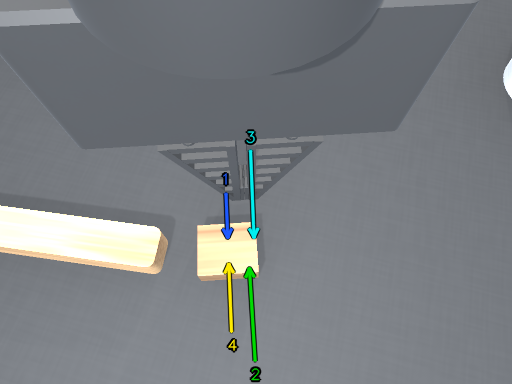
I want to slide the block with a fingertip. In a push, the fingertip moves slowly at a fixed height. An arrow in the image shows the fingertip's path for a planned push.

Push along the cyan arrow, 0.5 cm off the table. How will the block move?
It slides, and turns clockwise by about 15° (seen from above).
